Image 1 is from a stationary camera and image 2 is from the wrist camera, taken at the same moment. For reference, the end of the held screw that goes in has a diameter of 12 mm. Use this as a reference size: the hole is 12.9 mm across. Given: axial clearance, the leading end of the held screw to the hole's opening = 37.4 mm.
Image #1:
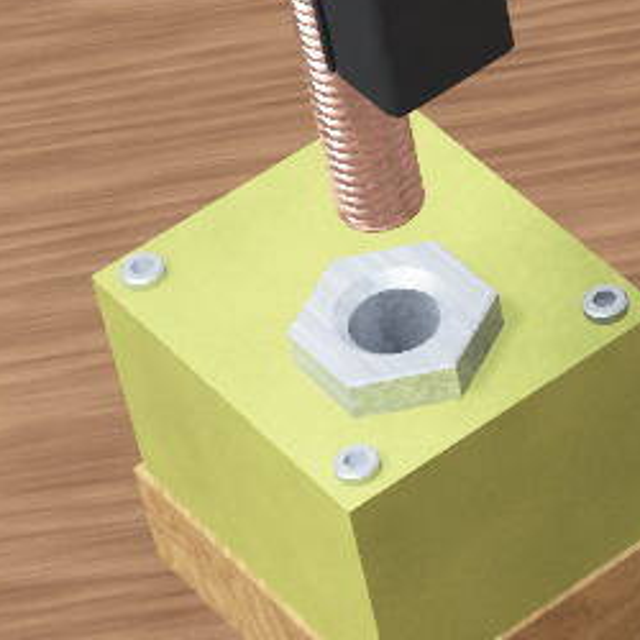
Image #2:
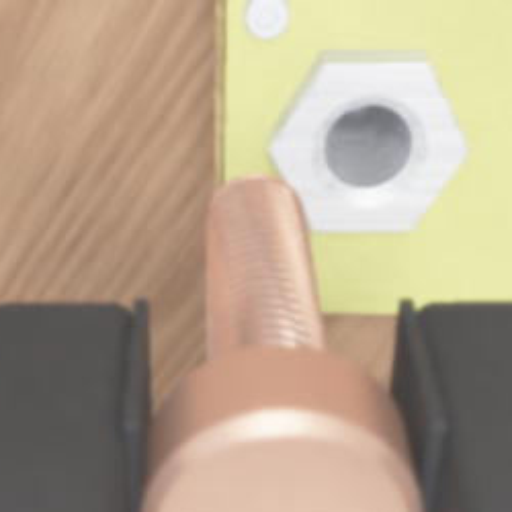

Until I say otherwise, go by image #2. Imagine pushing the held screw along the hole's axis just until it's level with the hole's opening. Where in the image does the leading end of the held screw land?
(248, 104)

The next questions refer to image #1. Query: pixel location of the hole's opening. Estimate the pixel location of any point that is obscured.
(392, 310)

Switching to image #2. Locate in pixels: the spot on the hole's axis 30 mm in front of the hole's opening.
(393, 245)

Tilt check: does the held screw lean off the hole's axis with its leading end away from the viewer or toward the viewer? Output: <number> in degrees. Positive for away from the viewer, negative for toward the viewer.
0

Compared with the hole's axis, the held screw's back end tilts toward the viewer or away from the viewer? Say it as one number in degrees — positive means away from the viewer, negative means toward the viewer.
0

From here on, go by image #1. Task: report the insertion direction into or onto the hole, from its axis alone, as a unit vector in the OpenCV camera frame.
[0.08, 0.76, 0.64]

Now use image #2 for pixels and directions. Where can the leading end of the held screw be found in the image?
(256, 217)

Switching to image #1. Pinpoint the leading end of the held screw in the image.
(381, 203)

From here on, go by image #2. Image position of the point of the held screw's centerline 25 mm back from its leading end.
(264, 324)

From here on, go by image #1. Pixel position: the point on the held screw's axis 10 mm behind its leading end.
(368, 146)

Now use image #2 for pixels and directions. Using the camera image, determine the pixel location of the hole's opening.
(369, 152)

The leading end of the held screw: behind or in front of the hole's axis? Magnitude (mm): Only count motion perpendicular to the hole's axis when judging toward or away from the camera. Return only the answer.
In front, 11 mm

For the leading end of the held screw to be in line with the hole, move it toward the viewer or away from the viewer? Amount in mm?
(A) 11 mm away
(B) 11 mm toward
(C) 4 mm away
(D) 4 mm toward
A

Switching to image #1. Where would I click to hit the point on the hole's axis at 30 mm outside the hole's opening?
(356, 152)

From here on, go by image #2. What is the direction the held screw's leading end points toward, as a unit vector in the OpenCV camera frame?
[0.02, -0.61, 0.79]

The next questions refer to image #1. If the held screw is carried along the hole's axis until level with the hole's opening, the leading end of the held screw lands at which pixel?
(425, 404)
